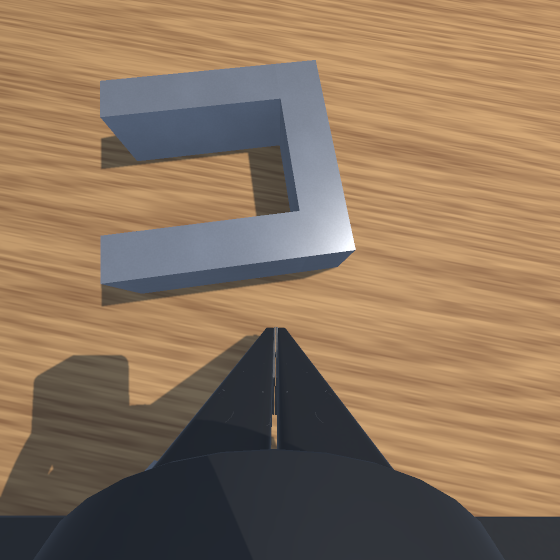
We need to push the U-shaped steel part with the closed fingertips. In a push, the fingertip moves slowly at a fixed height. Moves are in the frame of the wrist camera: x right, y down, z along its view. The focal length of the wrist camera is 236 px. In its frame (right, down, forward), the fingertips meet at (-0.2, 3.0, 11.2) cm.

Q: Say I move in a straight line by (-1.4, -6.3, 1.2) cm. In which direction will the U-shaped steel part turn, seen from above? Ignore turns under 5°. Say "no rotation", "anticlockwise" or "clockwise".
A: no rotation
